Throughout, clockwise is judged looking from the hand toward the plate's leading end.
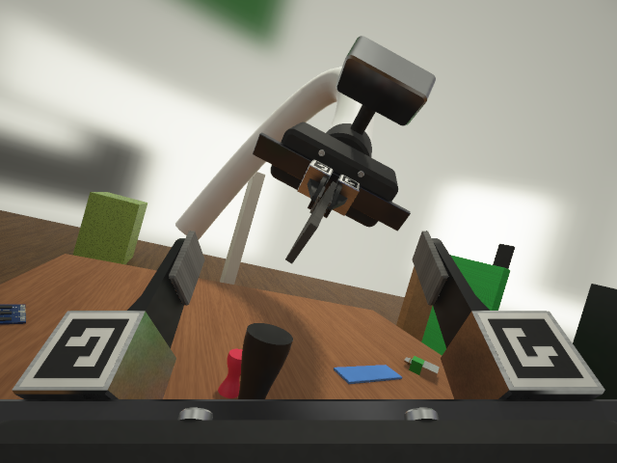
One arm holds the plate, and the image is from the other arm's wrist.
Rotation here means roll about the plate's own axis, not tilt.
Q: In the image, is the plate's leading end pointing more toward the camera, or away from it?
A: Toward
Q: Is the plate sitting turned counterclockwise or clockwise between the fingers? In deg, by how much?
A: 6° counterclockwise
